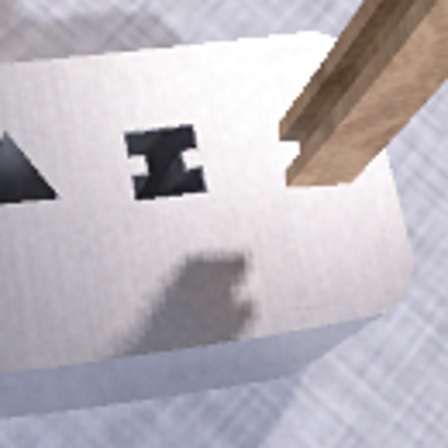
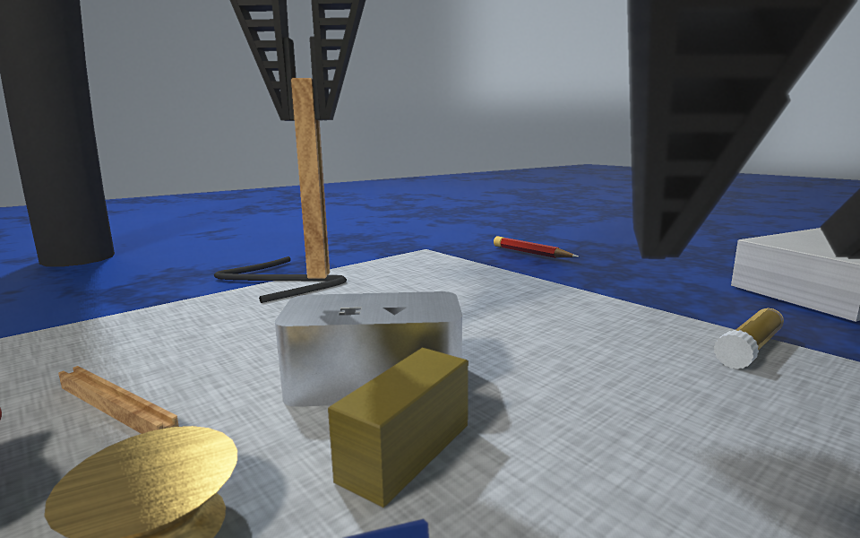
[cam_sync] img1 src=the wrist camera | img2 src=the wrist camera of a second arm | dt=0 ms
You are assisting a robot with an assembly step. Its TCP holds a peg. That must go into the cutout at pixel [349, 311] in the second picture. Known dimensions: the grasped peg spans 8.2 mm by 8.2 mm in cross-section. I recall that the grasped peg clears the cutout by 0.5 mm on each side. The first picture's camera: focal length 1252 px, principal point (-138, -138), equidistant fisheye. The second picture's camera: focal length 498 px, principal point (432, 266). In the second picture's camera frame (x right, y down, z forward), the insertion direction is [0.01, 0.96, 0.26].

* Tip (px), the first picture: (312, 155)
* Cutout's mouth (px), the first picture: (165, 161)
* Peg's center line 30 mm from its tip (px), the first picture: (404, 41)
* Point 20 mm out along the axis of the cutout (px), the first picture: (202, 98)
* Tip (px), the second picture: (318, 276)
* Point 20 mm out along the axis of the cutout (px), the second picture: (347, 267)
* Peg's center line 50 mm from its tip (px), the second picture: (310, 162)
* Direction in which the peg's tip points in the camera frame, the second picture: [0.01, 0.96, 0.27]
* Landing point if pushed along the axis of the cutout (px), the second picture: (321, 306)
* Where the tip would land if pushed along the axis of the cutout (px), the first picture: (277, 197)
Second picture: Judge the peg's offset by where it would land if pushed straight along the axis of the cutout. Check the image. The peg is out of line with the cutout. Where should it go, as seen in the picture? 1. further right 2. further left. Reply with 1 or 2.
1
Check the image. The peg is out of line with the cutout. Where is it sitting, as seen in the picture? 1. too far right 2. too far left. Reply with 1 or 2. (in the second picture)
2
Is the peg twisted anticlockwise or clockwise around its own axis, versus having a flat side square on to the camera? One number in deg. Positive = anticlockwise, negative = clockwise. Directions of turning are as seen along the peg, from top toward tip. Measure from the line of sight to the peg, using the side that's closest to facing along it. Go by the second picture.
-15.7
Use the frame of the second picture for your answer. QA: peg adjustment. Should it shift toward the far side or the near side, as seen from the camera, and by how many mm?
Near side, 9.0 mm
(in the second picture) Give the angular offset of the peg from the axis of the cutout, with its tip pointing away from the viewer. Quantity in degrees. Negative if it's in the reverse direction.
0.1
